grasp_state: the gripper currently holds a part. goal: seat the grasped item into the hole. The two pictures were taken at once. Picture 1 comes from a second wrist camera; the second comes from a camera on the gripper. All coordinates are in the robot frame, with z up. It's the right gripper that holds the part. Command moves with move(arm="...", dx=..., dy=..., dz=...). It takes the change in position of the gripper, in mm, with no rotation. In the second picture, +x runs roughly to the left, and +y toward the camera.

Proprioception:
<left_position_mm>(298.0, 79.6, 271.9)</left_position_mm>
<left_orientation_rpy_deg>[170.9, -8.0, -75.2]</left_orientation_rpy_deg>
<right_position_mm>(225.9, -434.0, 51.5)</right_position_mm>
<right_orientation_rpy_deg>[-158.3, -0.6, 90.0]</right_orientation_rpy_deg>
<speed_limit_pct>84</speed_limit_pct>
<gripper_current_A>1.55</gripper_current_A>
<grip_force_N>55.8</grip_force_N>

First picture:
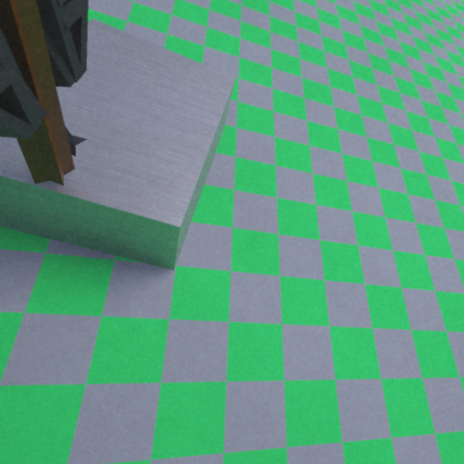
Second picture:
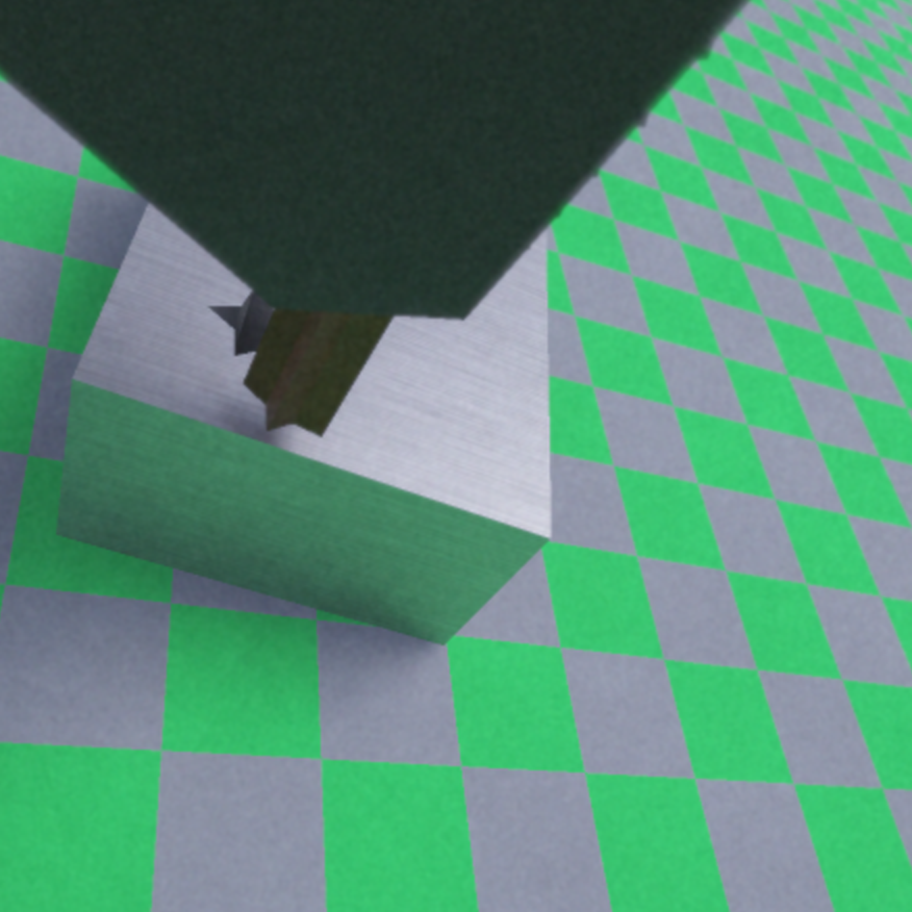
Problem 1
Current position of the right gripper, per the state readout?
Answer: (225.9, -434.0, 51.5)
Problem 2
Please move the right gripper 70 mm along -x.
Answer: move(arm="right", dx=-70.0, dy=0.0, dz=0.0)
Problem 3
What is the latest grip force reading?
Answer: 55.8 N
